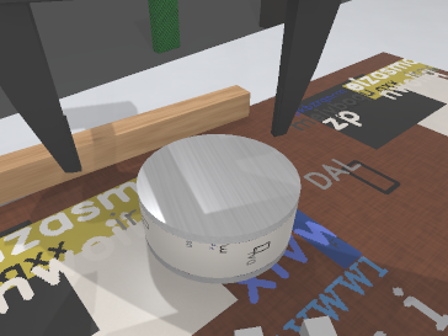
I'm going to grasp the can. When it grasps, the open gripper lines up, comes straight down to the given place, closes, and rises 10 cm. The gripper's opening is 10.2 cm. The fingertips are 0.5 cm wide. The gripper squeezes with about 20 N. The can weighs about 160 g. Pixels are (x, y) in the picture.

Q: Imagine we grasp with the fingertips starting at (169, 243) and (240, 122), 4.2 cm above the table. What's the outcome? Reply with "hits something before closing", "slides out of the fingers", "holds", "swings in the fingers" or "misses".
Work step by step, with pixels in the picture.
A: Way in: clear.
Between the pads: nothing. They close 0.7 cm short of it.
Answer: misses
